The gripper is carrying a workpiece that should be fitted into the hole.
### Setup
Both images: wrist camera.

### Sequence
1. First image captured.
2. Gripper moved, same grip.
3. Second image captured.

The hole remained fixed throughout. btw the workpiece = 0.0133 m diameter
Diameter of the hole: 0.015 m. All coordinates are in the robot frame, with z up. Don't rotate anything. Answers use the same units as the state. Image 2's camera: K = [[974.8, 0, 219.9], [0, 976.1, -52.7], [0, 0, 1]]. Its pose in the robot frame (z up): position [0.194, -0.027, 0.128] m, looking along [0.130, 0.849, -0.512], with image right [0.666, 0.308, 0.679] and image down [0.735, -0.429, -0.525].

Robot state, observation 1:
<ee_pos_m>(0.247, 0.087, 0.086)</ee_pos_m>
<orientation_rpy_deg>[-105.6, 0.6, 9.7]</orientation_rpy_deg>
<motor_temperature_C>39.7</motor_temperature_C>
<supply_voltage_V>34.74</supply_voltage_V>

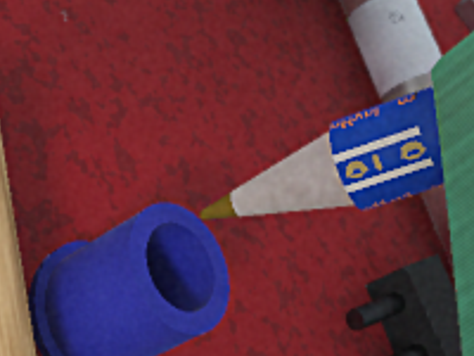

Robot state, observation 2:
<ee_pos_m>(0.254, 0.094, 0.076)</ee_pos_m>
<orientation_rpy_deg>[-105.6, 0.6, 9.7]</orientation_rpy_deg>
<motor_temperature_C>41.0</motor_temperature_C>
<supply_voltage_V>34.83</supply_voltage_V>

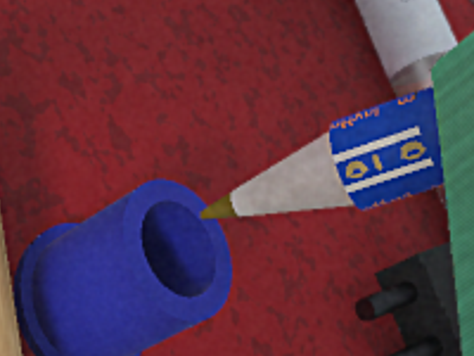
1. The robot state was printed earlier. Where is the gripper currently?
(0.254, 0.094, 0.076)

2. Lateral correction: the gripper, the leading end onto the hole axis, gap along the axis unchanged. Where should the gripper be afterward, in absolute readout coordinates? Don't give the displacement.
(0.255, 0.090, 0.076)

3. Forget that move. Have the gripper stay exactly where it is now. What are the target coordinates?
(0.254, 0.094, 0.076)

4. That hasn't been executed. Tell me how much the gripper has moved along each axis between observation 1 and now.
(0.007, 0.007, -0.010)
